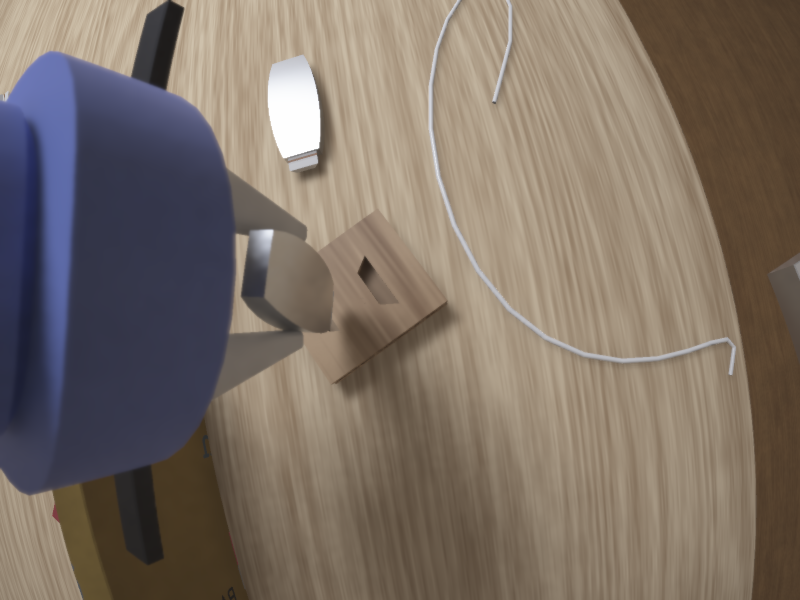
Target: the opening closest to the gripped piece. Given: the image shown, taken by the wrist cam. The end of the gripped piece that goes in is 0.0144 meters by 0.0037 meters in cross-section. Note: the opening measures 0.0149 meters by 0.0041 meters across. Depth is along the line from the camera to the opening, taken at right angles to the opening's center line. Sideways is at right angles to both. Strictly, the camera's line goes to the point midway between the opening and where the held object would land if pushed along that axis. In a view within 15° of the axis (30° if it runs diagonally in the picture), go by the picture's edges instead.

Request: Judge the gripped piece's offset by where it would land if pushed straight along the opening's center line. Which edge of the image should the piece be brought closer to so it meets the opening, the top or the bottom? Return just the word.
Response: bottom
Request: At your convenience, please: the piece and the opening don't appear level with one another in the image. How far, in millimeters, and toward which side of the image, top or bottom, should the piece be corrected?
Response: Toward the bottom, 4 mm
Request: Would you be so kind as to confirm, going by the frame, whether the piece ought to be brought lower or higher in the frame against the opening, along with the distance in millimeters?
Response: Lower, 4 mm
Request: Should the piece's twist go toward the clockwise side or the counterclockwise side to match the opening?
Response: counterclockwise
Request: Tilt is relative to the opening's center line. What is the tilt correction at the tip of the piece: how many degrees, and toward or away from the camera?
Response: 2° away from the camera
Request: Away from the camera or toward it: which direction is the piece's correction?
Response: Away from the camera.
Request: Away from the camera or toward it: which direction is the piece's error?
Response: Toward the camera.
